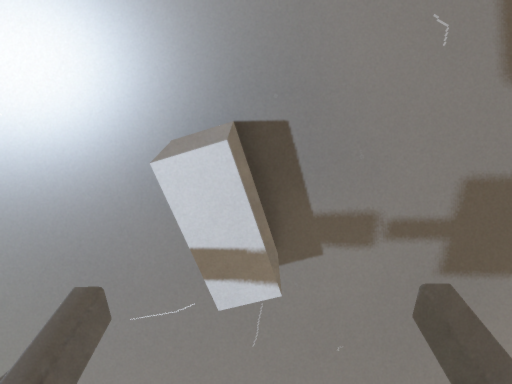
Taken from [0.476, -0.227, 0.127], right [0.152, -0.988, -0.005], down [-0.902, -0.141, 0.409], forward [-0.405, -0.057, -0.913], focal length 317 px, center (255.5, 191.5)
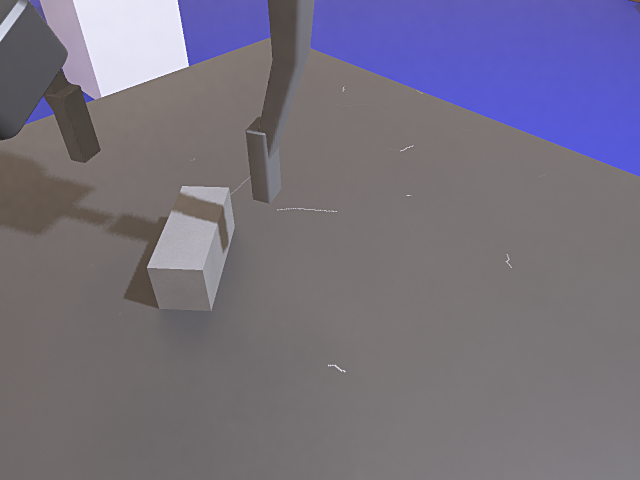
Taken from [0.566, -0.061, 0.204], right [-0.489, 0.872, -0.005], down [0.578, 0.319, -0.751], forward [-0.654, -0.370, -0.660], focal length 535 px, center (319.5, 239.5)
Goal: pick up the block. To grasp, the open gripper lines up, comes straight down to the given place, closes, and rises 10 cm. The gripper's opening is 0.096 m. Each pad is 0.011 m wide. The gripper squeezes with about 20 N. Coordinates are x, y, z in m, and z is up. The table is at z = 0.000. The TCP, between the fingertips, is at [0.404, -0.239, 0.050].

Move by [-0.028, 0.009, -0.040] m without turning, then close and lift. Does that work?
No

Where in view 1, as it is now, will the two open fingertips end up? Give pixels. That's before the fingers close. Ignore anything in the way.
[129, 283] and [336, 282]

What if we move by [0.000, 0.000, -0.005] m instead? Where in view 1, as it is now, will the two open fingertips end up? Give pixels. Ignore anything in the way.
[115, 292] and [408, 289]

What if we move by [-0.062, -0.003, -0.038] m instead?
[150, 342] and [341, 340]

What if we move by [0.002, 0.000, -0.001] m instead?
[109, 296] and [416, 294]
